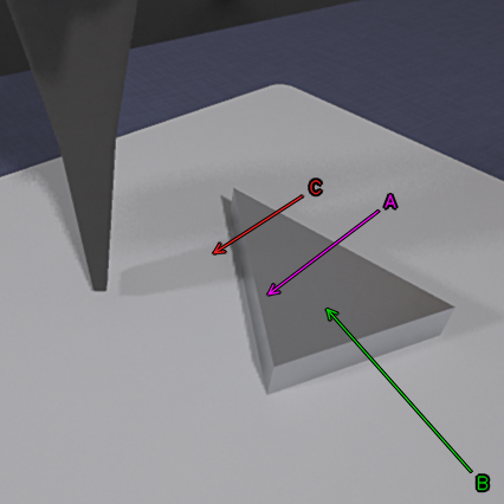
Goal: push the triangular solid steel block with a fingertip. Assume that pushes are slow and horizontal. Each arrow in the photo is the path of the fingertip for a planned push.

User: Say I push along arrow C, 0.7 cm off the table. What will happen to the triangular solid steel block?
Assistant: It slides, and turns counterclockwise by about 40° (seen from above).

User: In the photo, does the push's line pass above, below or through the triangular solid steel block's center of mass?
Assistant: Above it

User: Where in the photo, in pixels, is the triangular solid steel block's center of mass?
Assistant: (310, 289)

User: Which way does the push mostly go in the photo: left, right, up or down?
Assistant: left

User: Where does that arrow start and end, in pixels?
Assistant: From (301, 196) to (214, 252)
